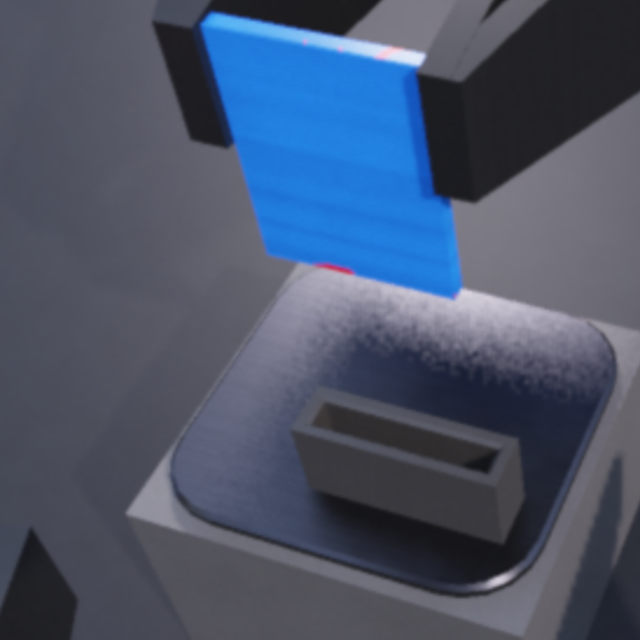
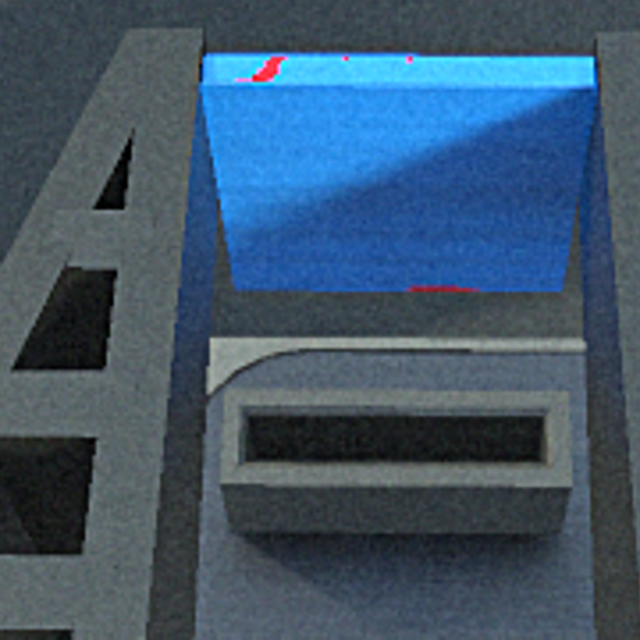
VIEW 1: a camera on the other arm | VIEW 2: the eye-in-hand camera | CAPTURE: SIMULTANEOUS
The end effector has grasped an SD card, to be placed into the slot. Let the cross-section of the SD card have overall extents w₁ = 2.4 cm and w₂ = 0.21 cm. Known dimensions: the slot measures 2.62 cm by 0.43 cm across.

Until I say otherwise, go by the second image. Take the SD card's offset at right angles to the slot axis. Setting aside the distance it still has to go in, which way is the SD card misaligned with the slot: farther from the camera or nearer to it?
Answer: Farther
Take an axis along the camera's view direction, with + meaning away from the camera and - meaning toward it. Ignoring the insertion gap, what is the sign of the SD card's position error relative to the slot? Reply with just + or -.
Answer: +
